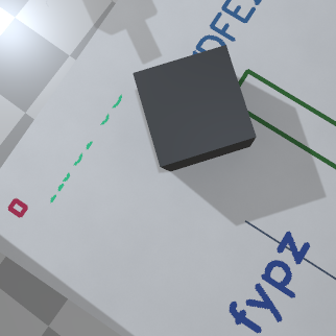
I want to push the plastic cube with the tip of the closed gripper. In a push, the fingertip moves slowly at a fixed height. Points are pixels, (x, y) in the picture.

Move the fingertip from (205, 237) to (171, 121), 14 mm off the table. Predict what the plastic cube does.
It slides, and turns clockwise by about 45° (seen from above).
